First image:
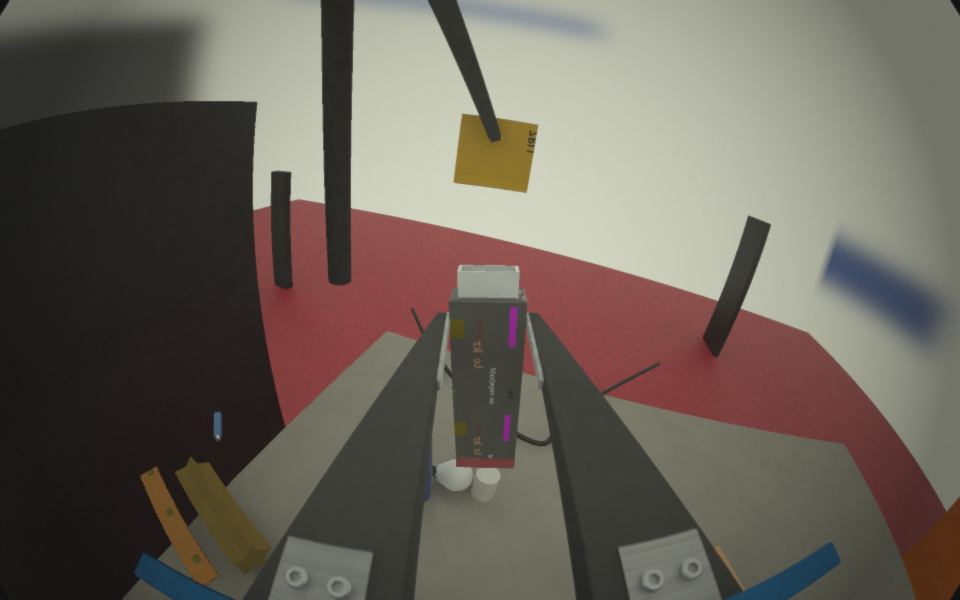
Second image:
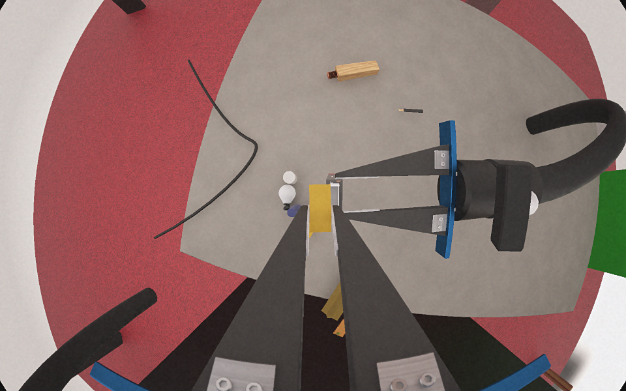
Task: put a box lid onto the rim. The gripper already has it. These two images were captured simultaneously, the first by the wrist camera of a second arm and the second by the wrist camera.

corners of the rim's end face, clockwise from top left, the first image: (459, 265), (518, 266), (519, 272), (457, 271)
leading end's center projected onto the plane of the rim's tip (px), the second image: (321, 198)
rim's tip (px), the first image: (488, 268)

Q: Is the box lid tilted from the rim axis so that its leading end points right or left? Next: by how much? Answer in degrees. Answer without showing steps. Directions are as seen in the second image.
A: left, 5°

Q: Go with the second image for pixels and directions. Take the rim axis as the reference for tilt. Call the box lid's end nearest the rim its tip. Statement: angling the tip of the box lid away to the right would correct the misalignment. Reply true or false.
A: true
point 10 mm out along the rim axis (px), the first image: (488, 241)
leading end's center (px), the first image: (490, 185)
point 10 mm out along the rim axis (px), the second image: (334, 200)
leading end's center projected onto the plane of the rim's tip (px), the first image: (489, 260)

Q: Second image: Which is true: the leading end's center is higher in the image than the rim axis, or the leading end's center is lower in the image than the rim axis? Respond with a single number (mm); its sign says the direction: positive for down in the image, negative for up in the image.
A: 0
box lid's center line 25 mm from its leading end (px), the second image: (320, 208)

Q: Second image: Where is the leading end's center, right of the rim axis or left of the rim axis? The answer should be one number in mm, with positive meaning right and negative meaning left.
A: -10

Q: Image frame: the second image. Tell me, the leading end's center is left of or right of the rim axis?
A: left
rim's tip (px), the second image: (334, 198)
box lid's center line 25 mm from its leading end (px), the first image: (499, 119)

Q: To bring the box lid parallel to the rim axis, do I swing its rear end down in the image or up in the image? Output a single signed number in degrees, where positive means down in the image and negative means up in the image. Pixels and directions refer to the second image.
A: 8

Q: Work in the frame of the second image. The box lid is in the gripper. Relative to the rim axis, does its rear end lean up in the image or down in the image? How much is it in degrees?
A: up, 8°
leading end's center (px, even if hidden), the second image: (319, 205)
